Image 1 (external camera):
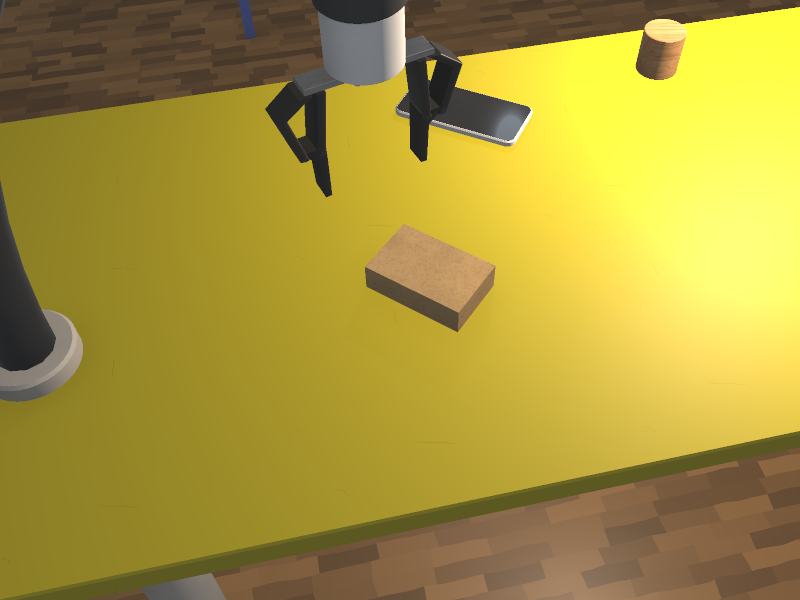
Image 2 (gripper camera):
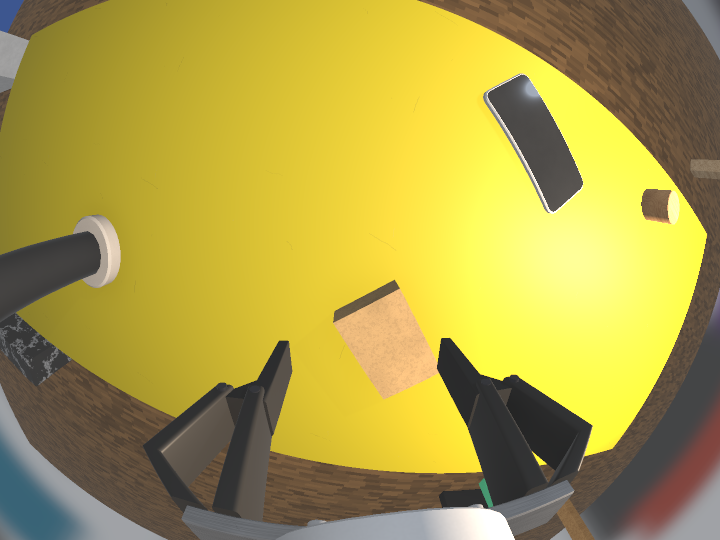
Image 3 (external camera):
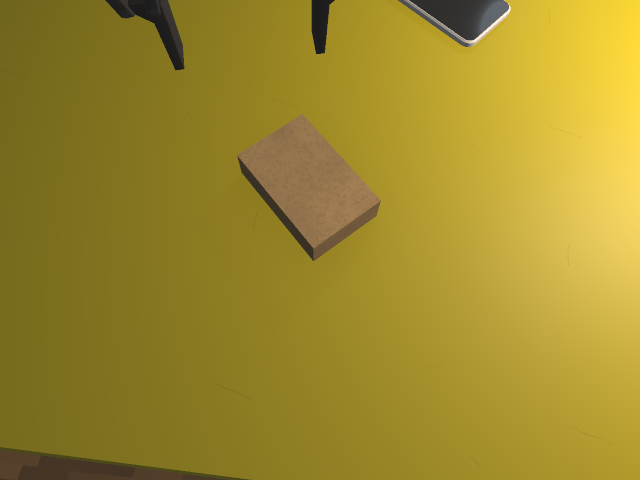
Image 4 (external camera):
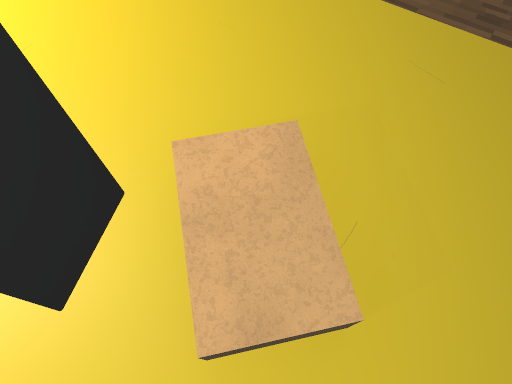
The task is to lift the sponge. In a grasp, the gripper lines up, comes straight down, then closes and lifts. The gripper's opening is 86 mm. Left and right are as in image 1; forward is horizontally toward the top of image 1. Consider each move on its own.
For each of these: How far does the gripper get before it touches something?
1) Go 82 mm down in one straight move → All the way
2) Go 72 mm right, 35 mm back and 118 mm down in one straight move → About 112 mm
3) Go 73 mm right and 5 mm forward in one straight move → All the way
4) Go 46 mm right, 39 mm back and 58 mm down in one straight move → All the way
